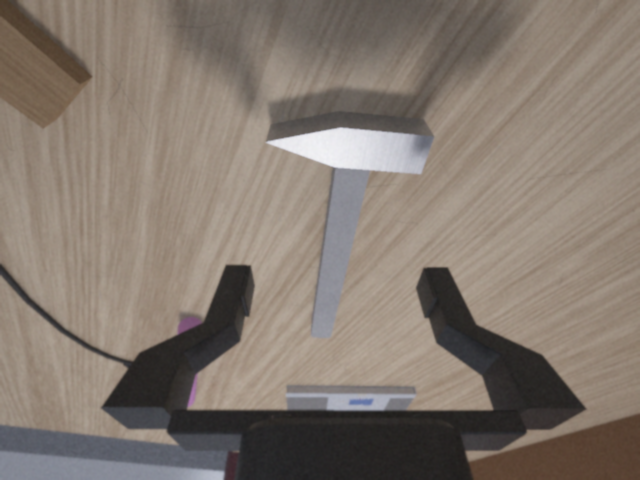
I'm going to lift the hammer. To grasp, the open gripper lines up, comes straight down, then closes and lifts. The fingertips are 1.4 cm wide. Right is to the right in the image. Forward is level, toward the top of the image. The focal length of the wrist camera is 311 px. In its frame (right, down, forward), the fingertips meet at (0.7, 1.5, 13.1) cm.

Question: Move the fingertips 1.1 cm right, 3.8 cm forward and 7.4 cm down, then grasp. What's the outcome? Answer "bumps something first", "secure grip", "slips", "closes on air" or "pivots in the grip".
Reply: bumps something first
